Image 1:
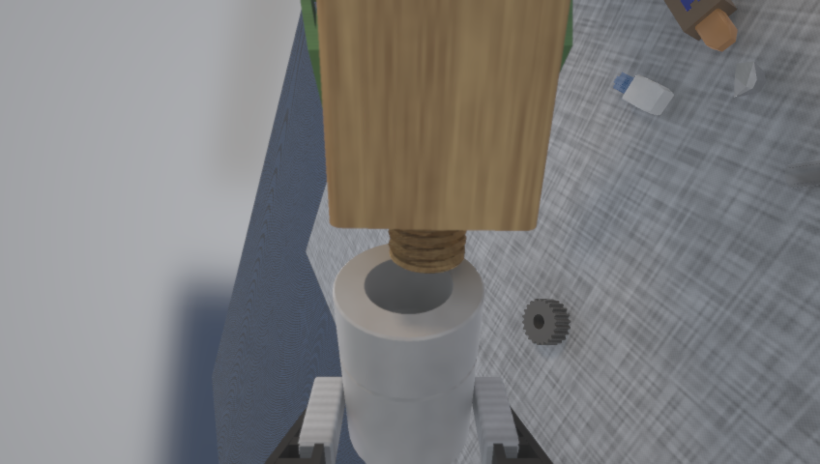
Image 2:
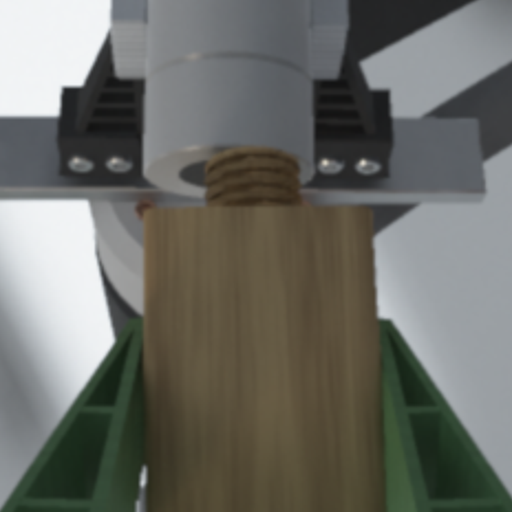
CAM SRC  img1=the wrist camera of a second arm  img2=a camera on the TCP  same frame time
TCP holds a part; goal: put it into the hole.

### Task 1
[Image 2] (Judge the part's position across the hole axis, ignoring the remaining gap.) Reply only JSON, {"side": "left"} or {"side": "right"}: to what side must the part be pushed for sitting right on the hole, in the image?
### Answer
{"side": "left"}

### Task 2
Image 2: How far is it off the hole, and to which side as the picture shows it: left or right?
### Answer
3.9 mm to the right

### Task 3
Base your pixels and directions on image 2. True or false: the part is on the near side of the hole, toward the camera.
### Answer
True

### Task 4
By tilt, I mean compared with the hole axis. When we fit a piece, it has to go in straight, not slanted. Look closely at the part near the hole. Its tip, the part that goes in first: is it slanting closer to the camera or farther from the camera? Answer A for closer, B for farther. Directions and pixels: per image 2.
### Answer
B

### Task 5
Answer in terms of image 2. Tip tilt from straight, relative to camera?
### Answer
6° away from the camera.

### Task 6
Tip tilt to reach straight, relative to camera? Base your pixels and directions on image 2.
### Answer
6° toward the camera.
